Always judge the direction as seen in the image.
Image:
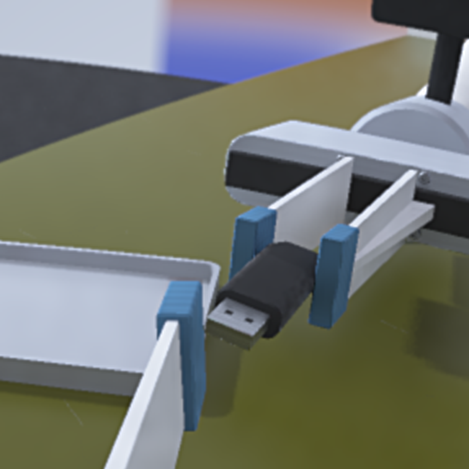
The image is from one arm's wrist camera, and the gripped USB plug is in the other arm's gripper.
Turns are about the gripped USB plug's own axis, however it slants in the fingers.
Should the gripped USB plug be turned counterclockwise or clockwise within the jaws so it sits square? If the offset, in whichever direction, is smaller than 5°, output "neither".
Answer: Counterclockwise

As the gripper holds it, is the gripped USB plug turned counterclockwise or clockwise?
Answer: Clockwise
